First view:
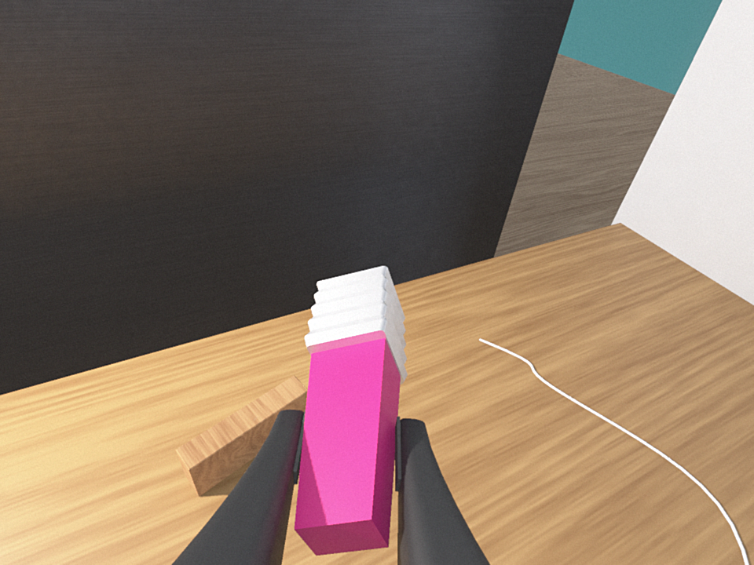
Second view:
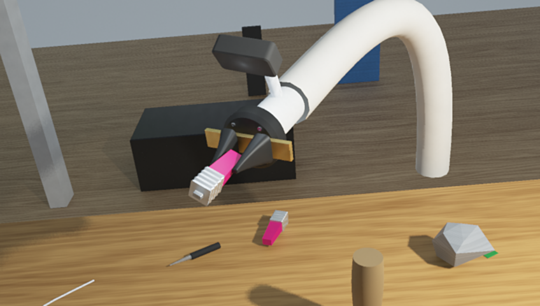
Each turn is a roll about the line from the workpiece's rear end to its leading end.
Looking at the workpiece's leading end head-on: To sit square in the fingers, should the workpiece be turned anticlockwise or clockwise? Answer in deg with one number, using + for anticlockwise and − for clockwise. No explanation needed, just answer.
+22.0
